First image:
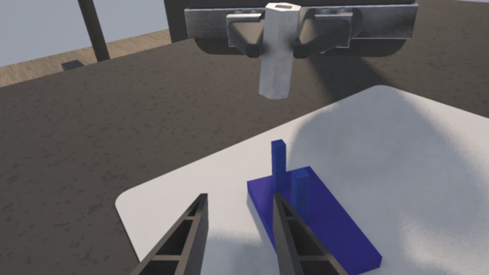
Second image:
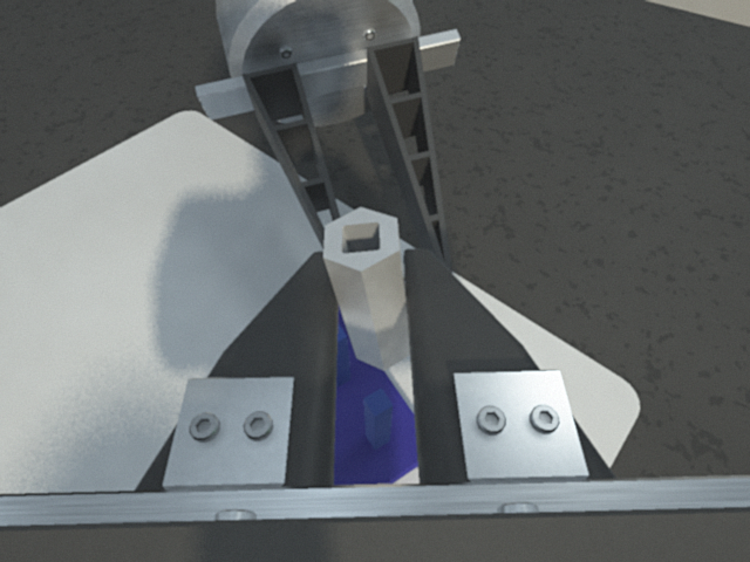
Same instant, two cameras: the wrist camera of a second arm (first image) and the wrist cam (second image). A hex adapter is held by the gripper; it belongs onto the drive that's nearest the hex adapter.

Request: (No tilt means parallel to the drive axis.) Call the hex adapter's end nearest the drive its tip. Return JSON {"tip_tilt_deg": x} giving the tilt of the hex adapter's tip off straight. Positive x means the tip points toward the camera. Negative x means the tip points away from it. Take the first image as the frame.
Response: {"tip_tilt_deg": -1.8}
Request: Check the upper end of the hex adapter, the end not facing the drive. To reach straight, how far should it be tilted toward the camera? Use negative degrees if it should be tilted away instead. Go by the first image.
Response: -1.8°
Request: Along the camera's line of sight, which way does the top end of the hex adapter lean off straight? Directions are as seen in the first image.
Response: Toward the camera
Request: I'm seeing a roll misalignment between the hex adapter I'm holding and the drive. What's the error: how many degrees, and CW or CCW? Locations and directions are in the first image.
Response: 30.6° CW
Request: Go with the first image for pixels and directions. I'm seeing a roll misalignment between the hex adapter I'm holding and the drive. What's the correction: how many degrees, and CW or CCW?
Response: 30.6° CCW
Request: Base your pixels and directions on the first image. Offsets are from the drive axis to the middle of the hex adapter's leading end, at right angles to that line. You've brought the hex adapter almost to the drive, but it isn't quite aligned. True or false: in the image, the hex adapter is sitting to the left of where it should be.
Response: True
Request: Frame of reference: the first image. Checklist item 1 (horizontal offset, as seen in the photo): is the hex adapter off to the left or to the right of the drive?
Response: Left
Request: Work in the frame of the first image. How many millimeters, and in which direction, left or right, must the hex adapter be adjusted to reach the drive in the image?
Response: 2 mm, right
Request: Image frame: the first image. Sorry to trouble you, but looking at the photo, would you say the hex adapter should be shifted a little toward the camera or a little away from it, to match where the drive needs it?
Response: away
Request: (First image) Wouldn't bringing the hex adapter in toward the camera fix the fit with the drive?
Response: No
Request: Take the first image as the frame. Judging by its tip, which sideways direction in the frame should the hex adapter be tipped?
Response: Right
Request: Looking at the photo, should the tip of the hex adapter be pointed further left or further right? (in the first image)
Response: It should be pointed further right.
